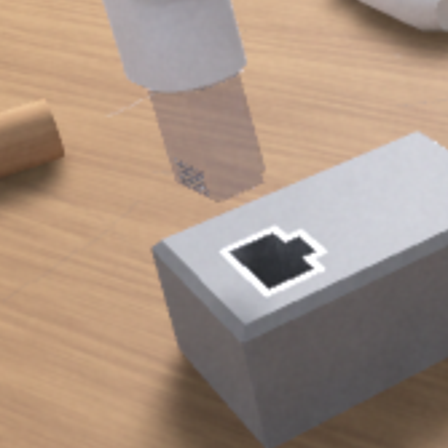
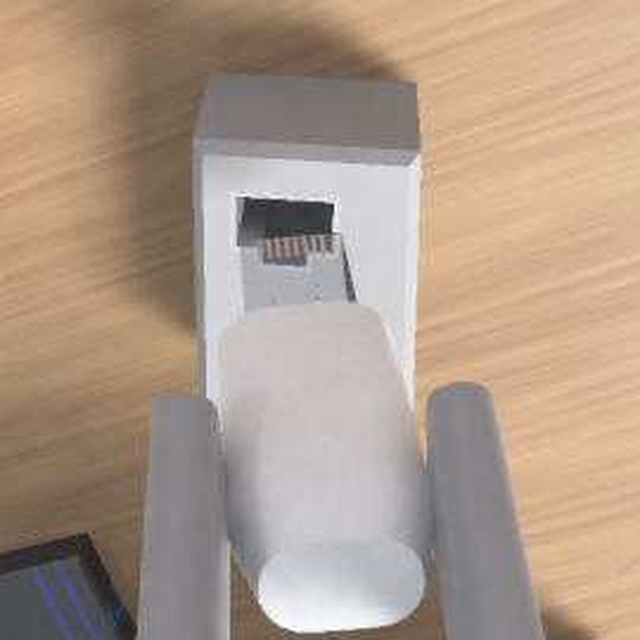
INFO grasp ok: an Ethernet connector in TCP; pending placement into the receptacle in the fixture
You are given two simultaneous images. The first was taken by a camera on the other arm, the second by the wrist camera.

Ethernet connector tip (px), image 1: [219, 183]
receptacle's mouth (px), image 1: [271, 260]
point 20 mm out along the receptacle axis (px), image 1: [242, 128]
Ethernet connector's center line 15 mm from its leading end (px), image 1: [187, 73]
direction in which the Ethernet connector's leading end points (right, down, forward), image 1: [0.19, 0.90, 0.40]
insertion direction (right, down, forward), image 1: [0.11, 0.84, 0.53]
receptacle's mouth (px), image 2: [284, 224]
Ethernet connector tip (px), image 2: [291, 260]
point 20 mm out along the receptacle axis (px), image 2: [271, 330]
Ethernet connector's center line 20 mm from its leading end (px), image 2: [310, 385]
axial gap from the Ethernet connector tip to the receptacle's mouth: 12.9 mm
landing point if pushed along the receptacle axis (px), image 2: [298, 197]
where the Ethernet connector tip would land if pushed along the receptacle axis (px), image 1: [238, 266]
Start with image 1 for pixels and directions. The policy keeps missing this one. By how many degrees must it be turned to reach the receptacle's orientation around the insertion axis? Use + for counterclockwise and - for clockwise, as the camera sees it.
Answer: -4°
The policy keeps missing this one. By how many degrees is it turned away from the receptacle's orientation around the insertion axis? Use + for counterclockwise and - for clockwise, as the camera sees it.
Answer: 4°
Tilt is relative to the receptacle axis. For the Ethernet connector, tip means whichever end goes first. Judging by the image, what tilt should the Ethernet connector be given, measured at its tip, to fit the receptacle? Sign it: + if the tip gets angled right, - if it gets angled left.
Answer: -3°
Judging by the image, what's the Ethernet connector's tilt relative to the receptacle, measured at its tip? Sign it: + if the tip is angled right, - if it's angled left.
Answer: 3°
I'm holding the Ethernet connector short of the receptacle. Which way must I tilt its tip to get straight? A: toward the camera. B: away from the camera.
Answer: B
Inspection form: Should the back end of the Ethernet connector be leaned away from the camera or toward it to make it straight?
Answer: The back end should be leaned 9° toward the camera.
